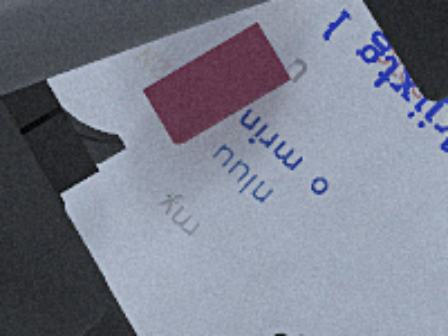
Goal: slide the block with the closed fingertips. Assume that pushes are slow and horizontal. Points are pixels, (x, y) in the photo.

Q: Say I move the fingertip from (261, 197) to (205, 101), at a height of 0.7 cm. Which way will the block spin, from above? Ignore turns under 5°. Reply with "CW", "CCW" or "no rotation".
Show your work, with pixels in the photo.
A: In the photo, it goes mostly up.
The center of mass is at (219, 84).
The push's line passes left of the center of mass.
Pushing up, left of the center of mass, turns it clockwise.
Answer: CW
